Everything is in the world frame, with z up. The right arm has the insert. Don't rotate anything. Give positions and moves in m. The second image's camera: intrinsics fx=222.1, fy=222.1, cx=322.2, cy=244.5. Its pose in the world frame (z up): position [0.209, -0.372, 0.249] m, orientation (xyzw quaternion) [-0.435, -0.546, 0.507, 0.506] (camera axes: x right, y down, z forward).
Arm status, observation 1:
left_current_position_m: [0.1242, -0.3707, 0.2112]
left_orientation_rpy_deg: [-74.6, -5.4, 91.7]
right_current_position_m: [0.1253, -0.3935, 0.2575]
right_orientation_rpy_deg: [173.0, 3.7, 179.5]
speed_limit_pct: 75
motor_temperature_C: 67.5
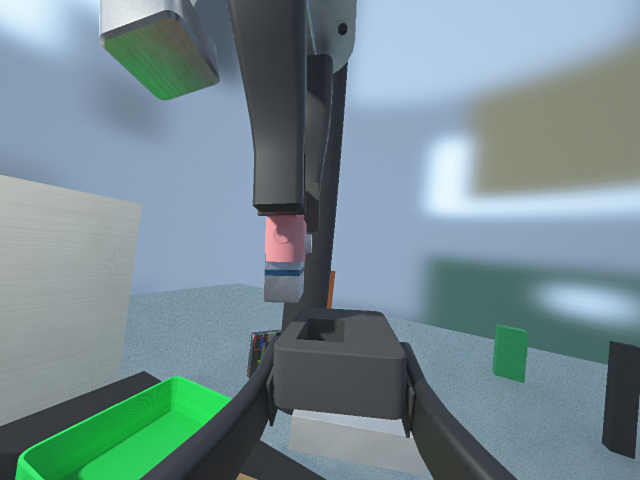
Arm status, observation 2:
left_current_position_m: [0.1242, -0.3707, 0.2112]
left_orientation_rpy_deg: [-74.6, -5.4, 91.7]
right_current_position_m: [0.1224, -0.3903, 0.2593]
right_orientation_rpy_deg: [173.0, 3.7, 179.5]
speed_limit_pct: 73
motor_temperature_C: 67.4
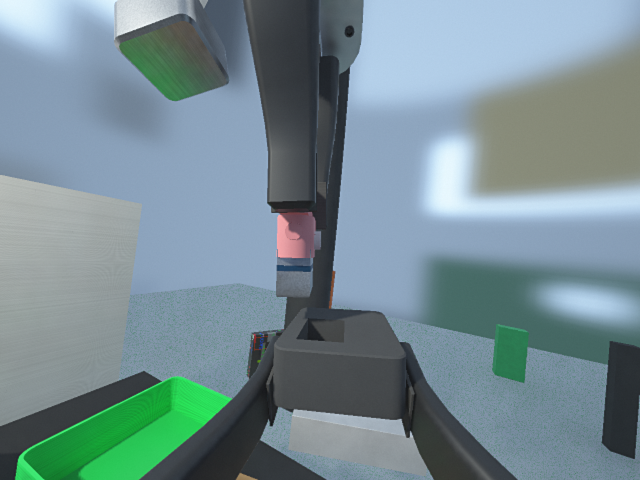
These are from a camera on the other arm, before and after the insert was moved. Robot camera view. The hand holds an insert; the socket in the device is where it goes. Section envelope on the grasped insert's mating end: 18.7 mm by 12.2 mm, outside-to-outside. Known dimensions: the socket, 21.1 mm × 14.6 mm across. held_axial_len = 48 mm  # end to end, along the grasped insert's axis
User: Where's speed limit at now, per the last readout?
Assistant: 73%
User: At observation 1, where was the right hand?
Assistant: [0.1253, -0.3935, 0.2575]
